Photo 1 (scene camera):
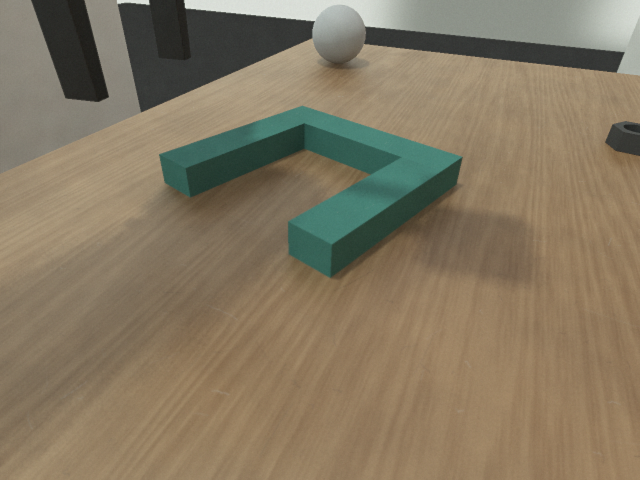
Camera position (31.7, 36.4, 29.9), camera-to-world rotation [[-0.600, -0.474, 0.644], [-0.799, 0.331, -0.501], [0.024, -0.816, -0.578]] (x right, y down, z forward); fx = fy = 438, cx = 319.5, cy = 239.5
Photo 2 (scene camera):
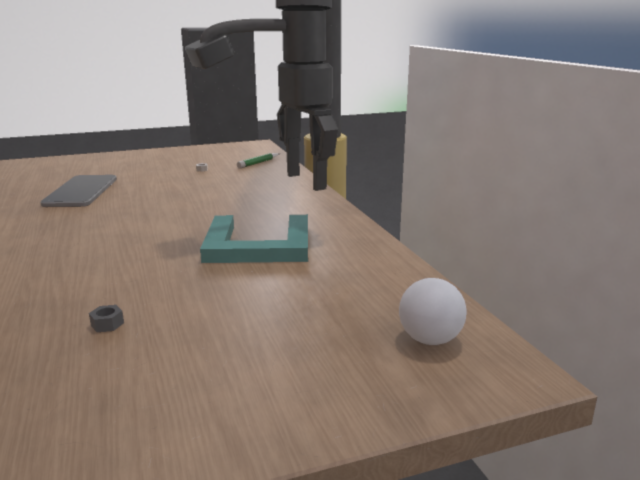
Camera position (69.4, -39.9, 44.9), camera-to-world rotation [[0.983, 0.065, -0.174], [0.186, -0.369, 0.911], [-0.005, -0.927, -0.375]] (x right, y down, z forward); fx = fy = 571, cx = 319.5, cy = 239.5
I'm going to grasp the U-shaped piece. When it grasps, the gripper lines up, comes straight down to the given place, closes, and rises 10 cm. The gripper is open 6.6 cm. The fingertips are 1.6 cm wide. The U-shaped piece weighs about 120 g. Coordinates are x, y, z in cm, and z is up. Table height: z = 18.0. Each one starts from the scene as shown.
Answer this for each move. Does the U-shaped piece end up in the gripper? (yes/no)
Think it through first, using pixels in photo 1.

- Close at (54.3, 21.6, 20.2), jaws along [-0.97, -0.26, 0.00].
Open fingertips: (251, 105) and (330, 130)
Their height above the table: 2.2 cm
Way in: clear.
Between the pads: nothing. They close 0.5 cm short of it.
Answer: no

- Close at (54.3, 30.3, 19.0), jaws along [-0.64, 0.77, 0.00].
Open fingertips: (121, 198) and (185, 146)
Their height above the table: 1.0 cm
Way in: clear.
The fingers overlap it by 0.7 cm from their tips.
They only catch its edge, so the first finger pushes it aside.
Answer: no

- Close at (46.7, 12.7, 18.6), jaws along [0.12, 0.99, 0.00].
Open fingertips: (431, 161) and (505, 142)
Their height above the table: 0.6 cm
Way in: a finger hits the U-shaped piece at (433, 150).
Answer: no

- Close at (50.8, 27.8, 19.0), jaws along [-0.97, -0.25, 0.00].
Open fingertips: (186, 164) and (272, 203)
Their height above the table: 1.0 cm
Way in: a finger hits the U-shaped piece at (165, 152).
Answer: no
